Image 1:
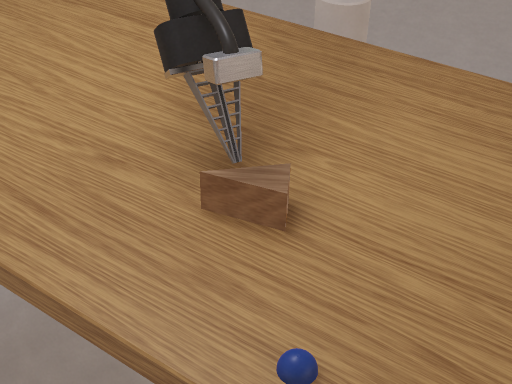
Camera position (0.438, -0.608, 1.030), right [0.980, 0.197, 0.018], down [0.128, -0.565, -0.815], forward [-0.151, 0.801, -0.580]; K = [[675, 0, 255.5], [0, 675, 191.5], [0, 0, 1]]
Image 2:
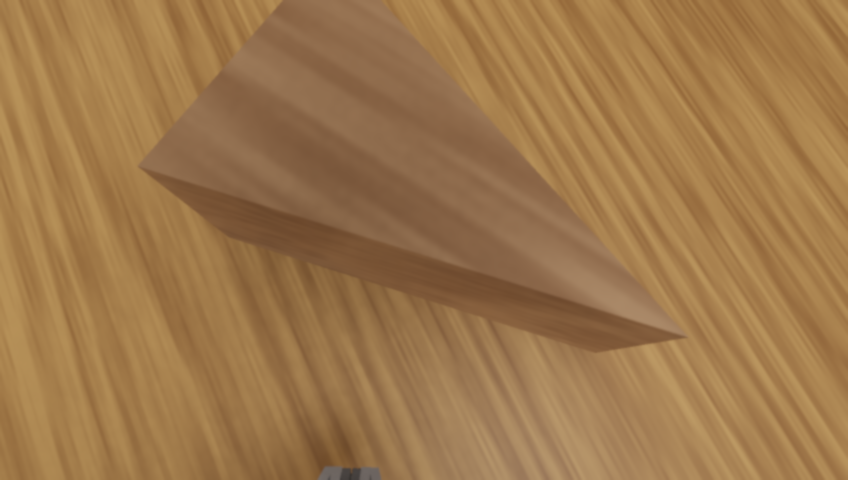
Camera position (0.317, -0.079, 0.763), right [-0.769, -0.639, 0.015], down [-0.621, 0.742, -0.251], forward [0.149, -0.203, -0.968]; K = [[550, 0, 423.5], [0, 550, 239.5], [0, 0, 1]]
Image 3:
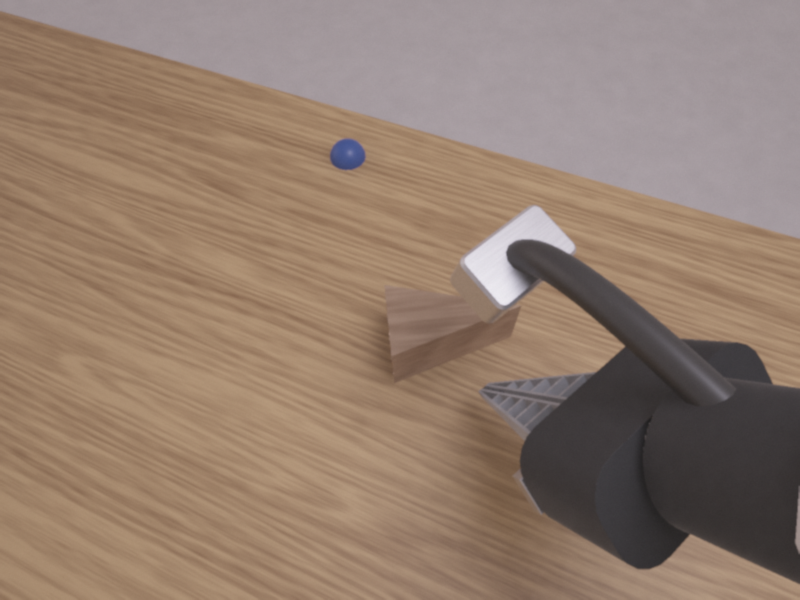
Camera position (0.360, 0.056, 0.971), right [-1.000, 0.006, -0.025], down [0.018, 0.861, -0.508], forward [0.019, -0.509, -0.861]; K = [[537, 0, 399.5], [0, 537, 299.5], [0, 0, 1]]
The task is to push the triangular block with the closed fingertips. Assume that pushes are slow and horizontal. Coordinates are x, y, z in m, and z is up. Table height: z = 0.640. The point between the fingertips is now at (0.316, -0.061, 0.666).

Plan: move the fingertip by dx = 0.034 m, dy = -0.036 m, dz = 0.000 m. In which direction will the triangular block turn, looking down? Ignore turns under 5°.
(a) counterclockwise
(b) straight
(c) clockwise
c

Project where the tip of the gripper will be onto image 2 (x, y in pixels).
(343, 187)

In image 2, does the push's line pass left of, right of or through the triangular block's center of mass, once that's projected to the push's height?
Left of it
